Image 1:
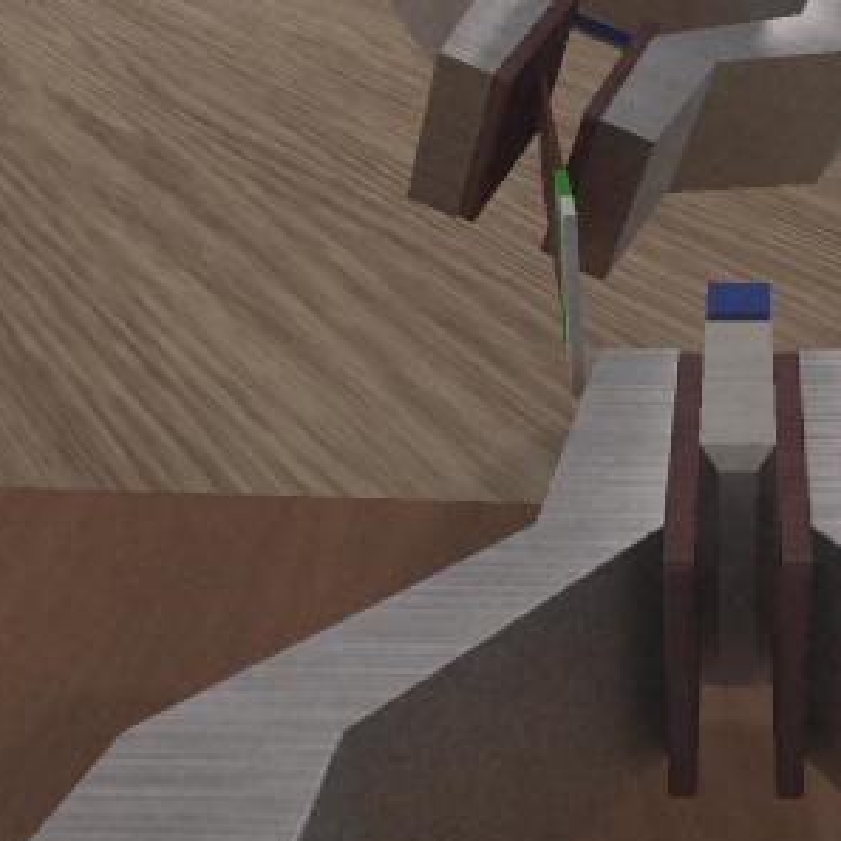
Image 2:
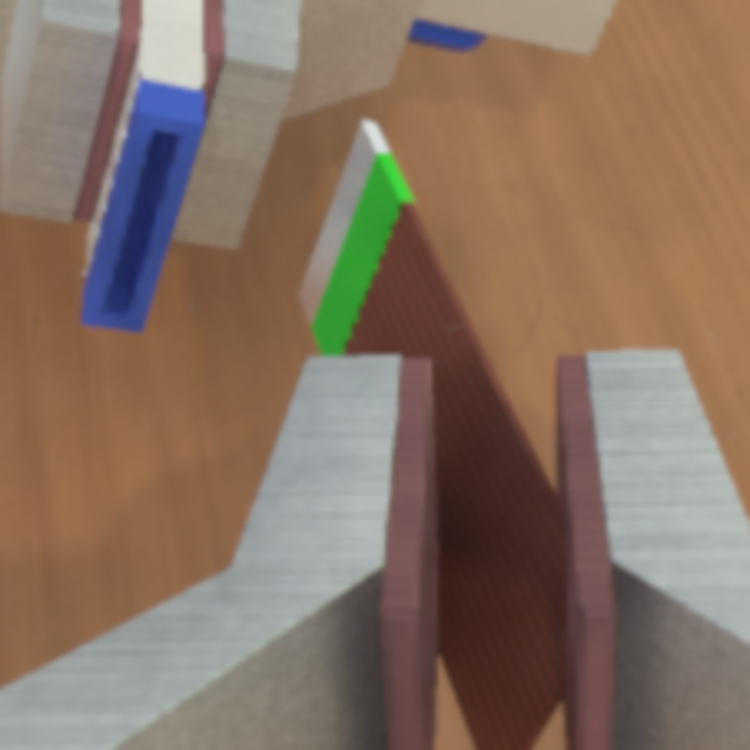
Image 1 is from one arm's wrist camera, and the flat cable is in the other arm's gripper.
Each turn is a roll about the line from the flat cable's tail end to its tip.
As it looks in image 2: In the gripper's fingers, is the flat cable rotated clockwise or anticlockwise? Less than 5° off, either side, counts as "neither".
Clockwise
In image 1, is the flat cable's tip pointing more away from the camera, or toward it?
Toward
